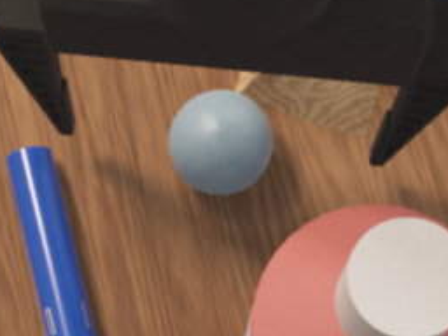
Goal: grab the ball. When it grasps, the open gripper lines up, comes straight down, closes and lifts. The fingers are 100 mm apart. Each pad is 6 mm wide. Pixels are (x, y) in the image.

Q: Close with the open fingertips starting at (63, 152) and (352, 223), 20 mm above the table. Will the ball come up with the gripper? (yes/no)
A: no
